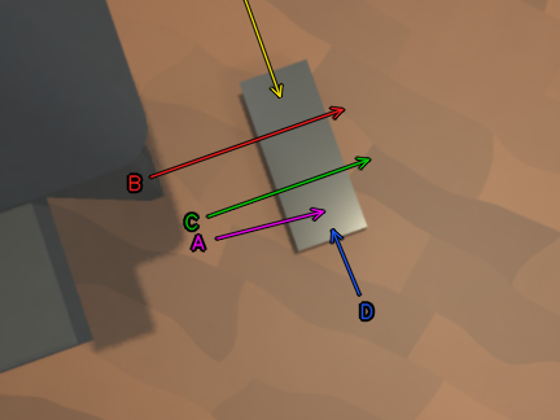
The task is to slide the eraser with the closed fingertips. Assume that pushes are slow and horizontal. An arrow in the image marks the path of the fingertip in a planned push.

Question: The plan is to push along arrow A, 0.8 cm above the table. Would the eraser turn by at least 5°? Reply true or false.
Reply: true
